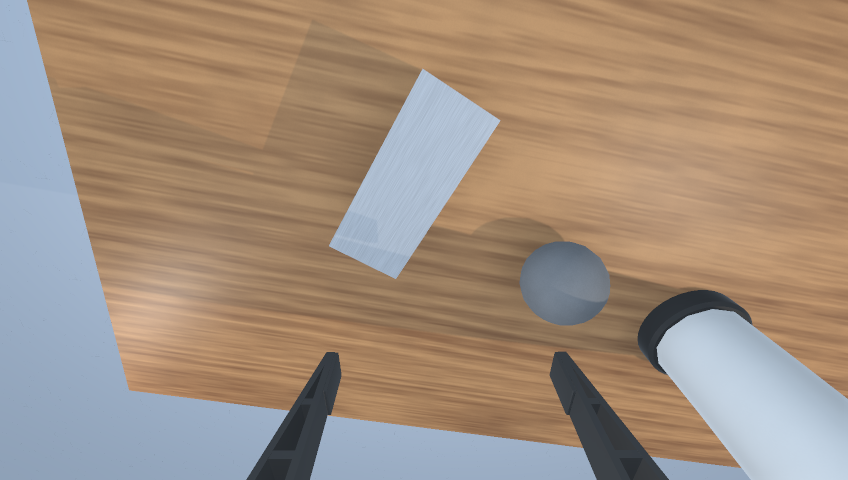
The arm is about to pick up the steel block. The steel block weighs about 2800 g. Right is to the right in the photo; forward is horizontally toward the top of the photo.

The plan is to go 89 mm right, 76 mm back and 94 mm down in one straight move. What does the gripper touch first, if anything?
Nothing
